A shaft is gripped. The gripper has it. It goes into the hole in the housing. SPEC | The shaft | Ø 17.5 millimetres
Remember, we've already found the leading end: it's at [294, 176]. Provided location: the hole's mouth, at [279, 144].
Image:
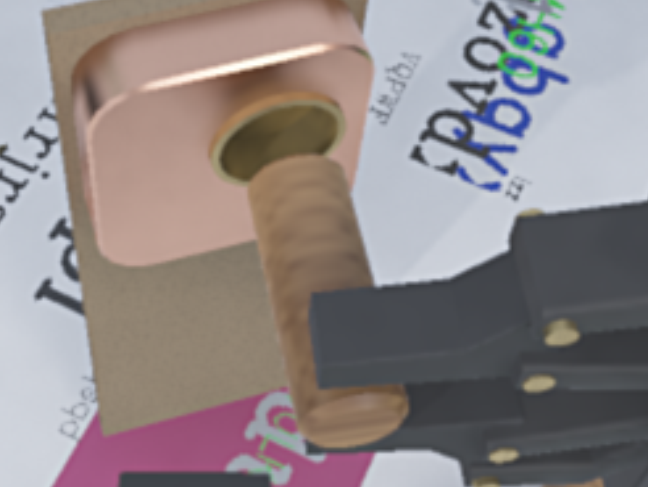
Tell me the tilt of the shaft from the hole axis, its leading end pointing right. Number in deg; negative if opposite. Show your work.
Leading end at [294, 176]
30 mm back along its center line: [332, 332]
If it were straight, that would be at [353, 327]
The difference has a component of 22.0 px left
At about 6.22 px/mm, that's 22.0 / 6.22 = 3.5 mm
Its back end leans asin(3.5 / 30) = 7° that way, so its leading end points right
Answer: 7
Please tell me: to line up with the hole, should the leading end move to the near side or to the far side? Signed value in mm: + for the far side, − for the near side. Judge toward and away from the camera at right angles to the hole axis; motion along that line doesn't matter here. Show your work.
Leading end at [294, 176], hole at [279, 144]
Gap along the axis ≈ 7.2 mm
Pushed straight in, it lands at [281, 144]
Its miss has a component of 0.3 px to the far side
Scale that way ≈ 2.97 px/mm
Offset = 0.3 / 2.97 = 0.1 mm
Answer: -0.1
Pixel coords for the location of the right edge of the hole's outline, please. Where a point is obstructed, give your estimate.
[338, 121]
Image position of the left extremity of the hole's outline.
[220, 167]
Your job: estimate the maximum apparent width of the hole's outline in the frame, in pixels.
126 px
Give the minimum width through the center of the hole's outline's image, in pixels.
66 px
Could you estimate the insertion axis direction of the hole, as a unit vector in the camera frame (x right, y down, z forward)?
[-0.28, -0.76, 0.59]
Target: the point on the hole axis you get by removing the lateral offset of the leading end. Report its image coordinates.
[292, 177]
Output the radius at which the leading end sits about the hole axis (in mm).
0.4 mm
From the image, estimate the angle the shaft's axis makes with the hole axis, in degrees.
7°
